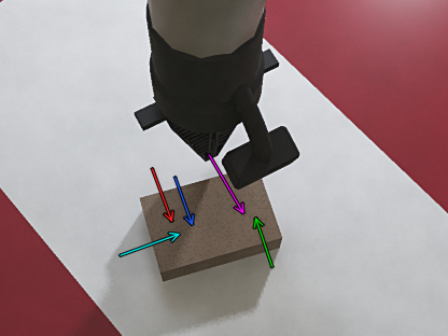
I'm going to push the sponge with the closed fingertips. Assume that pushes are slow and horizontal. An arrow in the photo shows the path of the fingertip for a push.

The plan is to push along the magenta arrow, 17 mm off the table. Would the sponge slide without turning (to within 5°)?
No.

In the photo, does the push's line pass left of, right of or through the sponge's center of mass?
Right of it

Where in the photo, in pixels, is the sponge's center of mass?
[210, 223]

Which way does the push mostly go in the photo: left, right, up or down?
down
